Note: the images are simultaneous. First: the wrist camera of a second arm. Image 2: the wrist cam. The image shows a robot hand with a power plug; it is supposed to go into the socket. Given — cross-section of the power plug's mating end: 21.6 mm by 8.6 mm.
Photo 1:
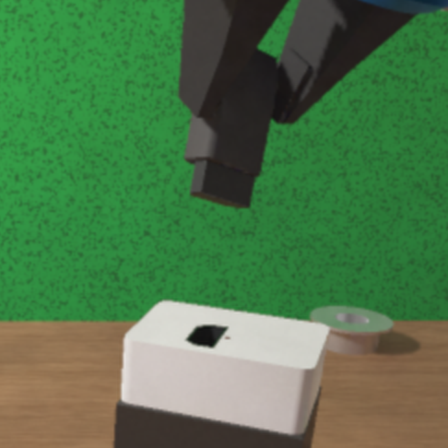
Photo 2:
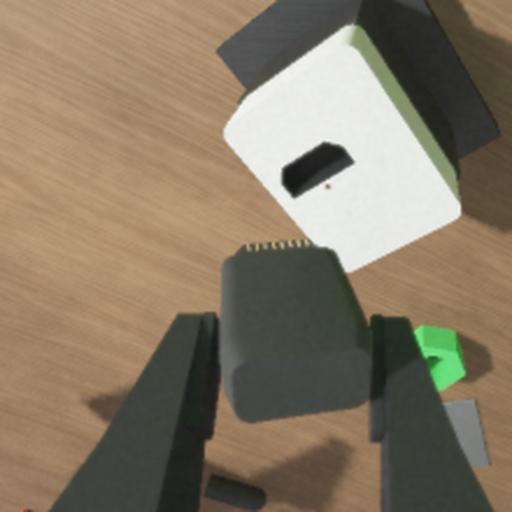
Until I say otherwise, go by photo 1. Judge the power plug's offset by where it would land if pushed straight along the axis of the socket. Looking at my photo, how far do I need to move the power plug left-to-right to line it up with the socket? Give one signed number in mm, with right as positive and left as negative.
+1.2 mm

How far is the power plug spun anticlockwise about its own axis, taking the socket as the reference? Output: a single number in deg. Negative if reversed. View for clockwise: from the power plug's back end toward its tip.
-36

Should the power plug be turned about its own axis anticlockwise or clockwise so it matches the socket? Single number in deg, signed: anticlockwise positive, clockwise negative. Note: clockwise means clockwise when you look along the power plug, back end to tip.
36

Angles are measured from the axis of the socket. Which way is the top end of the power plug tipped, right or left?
It's tipped right.

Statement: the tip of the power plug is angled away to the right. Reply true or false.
false

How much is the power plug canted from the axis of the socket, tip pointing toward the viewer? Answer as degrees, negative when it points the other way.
20
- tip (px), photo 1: [216, 200]
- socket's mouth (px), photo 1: [206, 335]
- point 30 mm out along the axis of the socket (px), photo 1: [215, 247]
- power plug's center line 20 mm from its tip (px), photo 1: [228, 136]
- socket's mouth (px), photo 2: [313, 168]
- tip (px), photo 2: [278, 258]
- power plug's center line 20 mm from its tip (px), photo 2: [286, 301]
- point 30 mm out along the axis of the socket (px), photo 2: [296, 222]
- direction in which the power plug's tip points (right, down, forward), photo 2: [-0.20, -0.38, 0.90]
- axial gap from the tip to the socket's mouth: 45.2 mm
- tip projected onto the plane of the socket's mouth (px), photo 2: [307, 168]
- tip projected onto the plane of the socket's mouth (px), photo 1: [202, 335]

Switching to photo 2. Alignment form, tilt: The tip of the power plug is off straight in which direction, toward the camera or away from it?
The tip is off straight by 16° away from the camera.

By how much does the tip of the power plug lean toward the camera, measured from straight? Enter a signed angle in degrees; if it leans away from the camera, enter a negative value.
-16°

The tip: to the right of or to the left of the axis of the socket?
left

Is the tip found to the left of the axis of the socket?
yes
